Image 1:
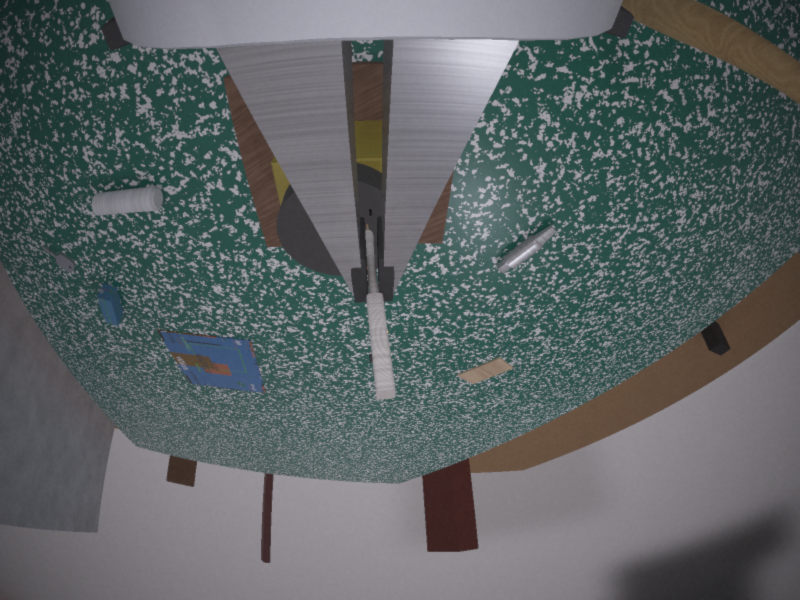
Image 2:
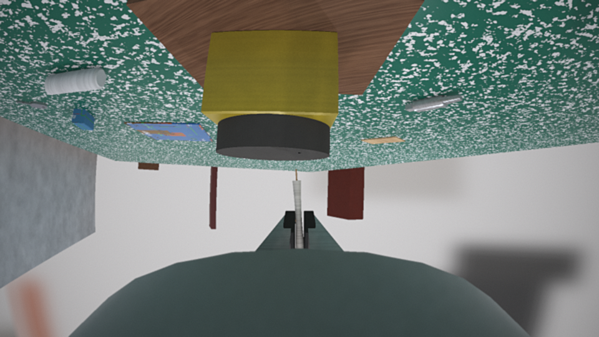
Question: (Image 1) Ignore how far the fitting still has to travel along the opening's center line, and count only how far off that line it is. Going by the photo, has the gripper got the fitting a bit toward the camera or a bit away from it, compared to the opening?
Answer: A bit away from the camera, 1.6 mm.
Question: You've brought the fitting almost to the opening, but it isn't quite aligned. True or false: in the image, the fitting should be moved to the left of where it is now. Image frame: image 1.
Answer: False
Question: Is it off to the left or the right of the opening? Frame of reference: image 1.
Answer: left
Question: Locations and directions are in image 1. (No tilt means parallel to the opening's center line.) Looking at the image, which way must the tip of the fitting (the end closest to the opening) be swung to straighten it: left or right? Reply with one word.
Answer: right
